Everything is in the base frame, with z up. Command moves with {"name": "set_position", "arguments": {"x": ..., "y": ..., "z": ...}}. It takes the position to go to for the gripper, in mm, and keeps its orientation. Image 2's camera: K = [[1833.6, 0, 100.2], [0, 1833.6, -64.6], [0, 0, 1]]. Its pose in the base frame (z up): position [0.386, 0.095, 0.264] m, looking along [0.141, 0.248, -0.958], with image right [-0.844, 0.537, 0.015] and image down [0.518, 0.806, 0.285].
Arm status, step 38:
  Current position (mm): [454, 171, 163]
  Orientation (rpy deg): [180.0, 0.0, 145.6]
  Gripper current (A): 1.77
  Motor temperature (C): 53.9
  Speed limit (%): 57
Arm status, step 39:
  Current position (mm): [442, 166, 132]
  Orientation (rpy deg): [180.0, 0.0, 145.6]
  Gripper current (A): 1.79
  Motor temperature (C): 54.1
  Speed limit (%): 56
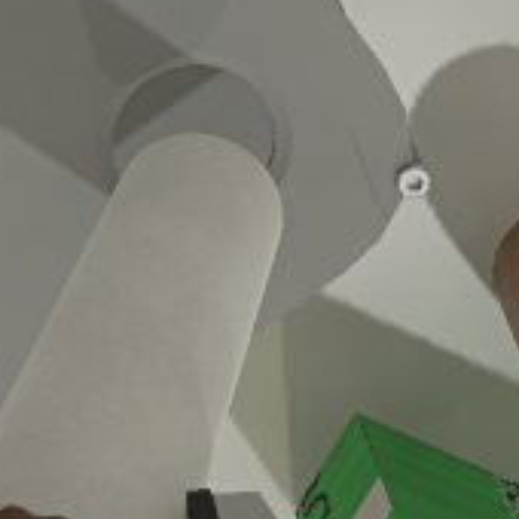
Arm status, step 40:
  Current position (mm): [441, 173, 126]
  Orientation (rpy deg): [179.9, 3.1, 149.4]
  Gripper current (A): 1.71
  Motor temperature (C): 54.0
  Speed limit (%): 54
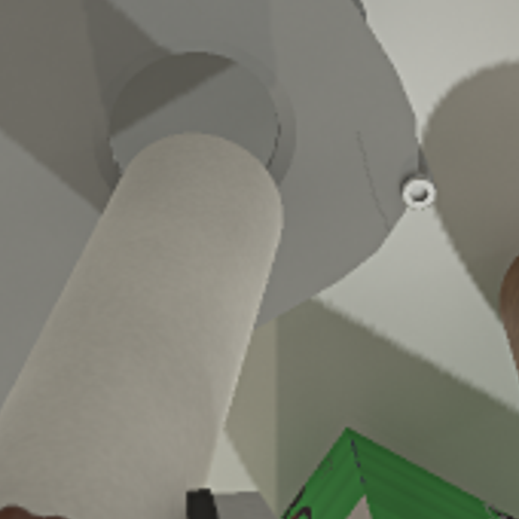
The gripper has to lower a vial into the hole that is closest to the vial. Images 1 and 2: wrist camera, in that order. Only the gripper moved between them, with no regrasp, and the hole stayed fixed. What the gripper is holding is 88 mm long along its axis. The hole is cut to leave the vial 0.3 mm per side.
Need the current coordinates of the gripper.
[441, 173, 126]
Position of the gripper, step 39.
[442, 166, 132]
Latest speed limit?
54%
